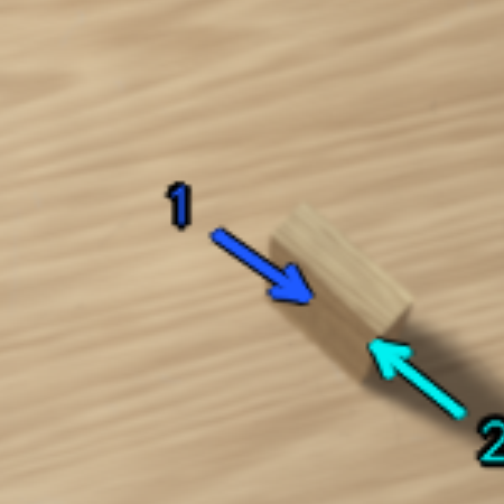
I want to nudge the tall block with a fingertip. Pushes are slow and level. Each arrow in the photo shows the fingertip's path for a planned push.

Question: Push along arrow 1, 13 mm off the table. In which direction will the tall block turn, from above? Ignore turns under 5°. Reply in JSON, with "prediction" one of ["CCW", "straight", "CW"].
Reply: {"prediction": "straight"}
